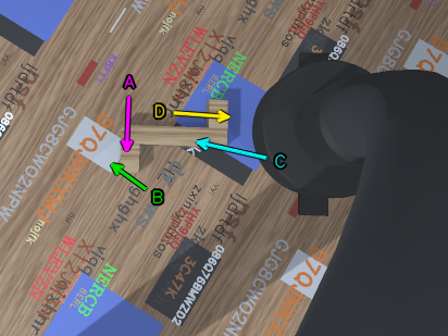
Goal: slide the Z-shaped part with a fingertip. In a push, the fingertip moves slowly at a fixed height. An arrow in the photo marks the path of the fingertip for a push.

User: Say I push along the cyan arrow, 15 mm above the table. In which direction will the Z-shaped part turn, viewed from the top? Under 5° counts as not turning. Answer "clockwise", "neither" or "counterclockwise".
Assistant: neither
